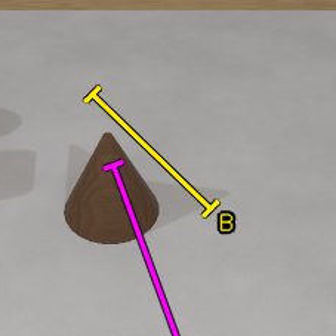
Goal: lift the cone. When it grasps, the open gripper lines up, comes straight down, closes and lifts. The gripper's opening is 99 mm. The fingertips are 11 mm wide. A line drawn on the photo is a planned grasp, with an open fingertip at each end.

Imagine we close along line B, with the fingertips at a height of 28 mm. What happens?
The fingers miss it, and close on air.
